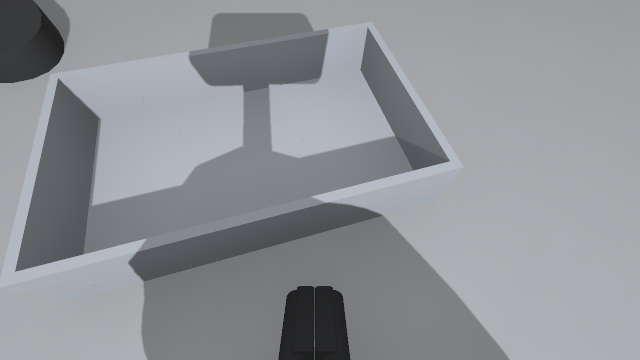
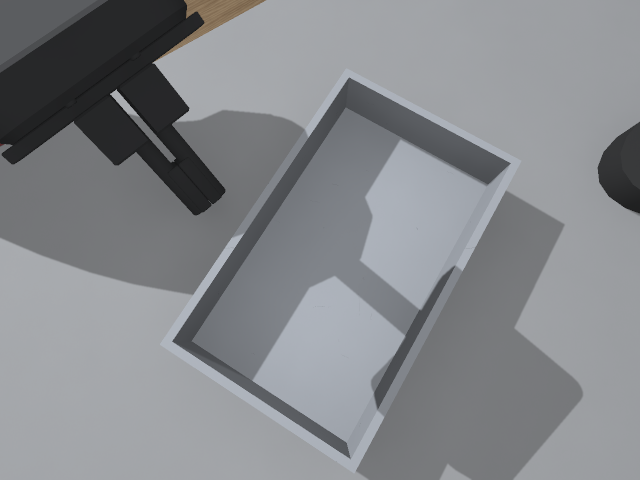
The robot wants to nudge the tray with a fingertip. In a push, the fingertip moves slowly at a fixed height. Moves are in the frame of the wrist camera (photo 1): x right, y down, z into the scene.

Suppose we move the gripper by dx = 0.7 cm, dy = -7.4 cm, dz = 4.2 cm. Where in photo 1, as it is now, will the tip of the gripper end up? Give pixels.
(328, 134)

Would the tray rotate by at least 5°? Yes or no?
Yes

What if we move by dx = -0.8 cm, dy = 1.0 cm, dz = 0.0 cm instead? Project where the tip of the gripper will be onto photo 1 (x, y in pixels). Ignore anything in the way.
(293, 331)
